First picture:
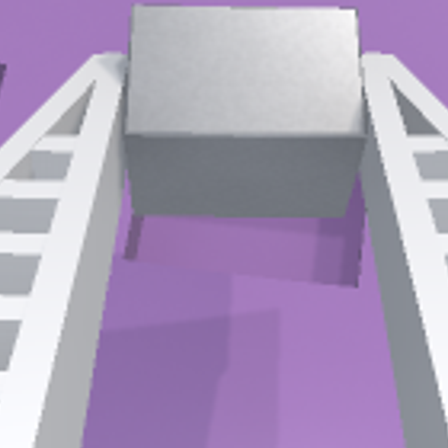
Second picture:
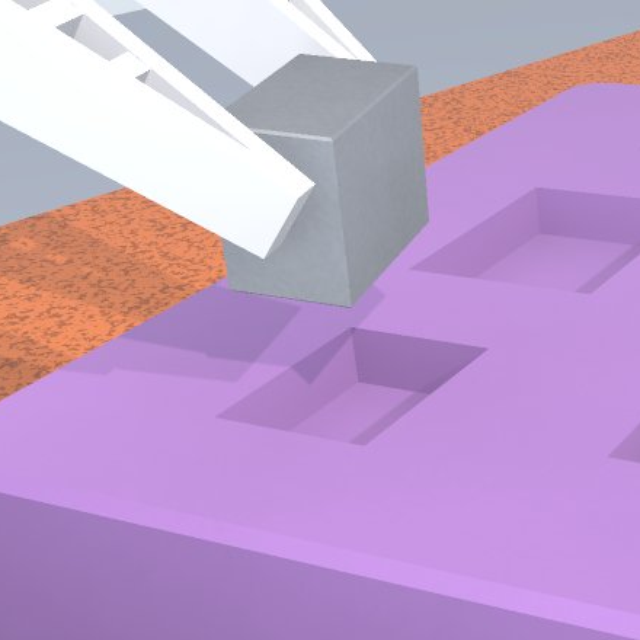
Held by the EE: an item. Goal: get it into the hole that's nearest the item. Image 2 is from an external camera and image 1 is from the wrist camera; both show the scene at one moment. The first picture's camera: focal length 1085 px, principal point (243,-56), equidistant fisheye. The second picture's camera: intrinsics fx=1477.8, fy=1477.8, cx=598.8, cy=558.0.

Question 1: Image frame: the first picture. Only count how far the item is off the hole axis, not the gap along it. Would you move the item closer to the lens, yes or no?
No
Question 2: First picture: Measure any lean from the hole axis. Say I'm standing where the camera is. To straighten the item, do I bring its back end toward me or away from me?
Toward
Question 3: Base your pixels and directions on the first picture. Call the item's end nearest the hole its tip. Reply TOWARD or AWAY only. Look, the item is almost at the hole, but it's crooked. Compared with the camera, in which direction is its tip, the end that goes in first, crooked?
TOWARD
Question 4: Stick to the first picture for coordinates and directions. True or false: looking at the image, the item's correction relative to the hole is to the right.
True
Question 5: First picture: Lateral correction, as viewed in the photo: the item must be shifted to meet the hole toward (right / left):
Right
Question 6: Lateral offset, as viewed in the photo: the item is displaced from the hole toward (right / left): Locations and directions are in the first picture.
Left
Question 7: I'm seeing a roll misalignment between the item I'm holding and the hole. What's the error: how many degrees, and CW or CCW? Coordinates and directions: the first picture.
9° CCW
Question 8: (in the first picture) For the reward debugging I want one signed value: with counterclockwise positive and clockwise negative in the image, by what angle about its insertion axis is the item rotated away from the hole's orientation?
9°
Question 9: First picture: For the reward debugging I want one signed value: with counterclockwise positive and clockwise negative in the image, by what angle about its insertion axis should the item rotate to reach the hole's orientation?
-9°
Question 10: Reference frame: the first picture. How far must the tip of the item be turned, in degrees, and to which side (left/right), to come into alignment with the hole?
6 degrees, right
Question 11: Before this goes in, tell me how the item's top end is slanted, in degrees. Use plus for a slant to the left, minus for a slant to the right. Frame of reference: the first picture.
-6°
